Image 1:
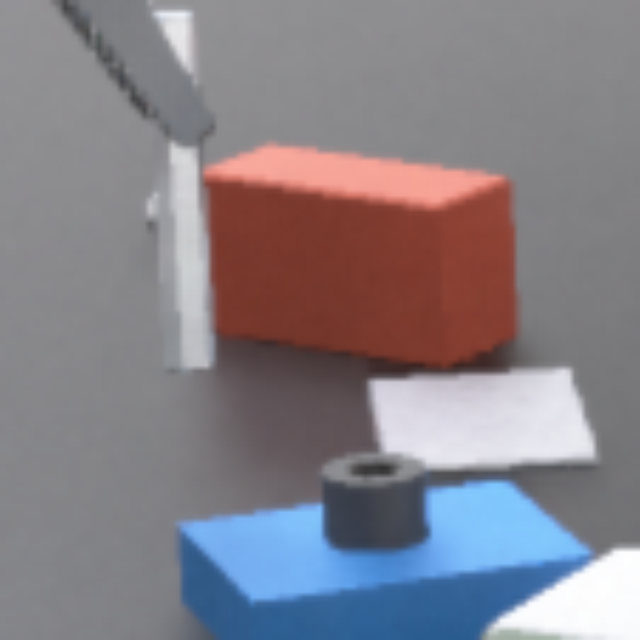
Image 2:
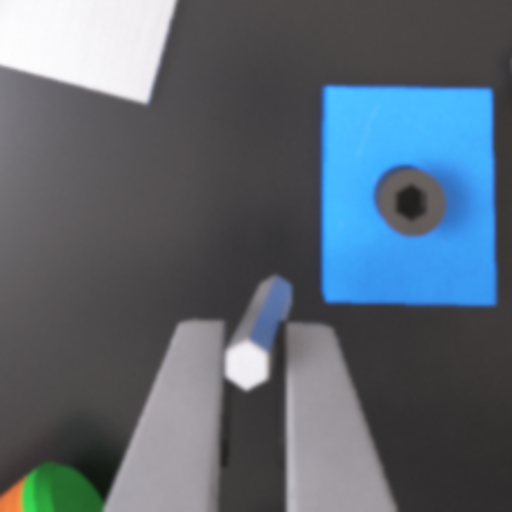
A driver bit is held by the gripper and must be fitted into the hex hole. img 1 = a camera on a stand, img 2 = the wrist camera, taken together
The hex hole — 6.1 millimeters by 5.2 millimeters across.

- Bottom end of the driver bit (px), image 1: (190, 368)
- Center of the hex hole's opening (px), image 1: (373, 468)
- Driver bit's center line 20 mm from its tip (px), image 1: (180, 191)
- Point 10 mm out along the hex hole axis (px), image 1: (369, 381)
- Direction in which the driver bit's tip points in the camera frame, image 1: [0.03, 0.98, 0.21]
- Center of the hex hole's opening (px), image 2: (412, 202)
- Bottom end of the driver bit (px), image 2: (276, 292)
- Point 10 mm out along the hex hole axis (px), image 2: (423, 211)
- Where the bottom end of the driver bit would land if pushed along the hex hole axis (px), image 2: (275, 282)
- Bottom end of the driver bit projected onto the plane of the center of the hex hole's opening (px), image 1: (194, 428)
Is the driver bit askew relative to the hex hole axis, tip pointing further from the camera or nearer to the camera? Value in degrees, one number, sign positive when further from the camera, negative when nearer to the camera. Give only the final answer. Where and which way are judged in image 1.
-6
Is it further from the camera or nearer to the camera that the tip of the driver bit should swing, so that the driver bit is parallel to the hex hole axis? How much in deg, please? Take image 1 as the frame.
6° further
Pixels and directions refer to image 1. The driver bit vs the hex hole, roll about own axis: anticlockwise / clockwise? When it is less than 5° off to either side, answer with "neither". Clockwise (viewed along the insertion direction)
neither
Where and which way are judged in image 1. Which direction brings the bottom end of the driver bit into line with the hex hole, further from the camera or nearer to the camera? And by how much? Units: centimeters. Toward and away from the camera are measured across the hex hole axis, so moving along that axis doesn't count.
1.90 cm nearer
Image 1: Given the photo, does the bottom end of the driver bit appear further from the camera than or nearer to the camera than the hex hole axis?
Further
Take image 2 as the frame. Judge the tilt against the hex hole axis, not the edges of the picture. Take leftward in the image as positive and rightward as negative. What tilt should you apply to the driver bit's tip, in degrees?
6°
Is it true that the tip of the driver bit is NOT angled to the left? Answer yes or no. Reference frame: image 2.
yes
